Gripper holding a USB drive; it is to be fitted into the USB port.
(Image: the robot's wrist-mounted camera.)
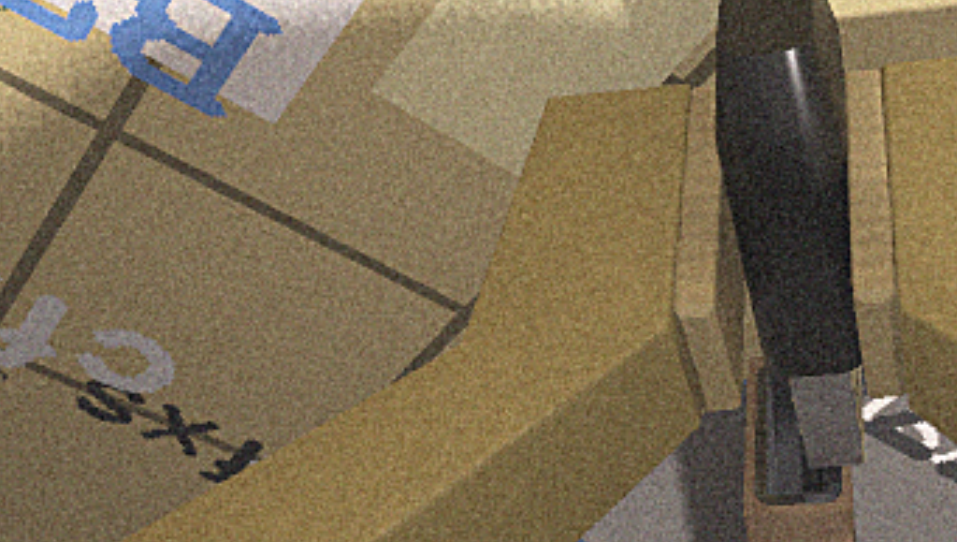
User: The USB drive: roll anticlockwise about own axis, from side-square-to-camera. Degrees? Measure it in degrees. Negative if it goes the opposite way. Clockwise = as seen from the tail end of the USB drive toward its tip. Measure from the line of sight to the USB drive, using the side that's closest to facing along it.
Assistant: -6.7

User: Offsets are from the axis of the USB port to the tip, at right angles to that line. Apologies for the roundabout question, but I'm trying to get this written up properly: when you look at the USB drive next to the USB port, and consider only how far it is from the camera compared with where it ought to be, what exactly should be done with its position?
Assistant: Move it closer to the camera

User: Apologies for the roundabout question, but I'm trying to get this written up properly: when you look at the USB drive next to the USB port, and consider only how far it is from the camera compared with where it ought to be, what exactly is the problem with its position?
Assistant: It's too far from the camera
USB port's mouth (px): (797, 429)
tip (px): (835, 405)
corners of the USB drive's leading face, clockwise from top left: (807, 351), (860, 346), (865, 466), (806, 470)
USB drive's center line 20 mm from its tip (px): (803, 222)
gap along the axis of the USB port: 2 mm
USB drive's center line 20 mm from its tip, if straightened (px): (825, 219)
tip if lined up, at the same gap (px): (796, 416)
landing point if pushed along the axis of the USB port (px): (835, 418)
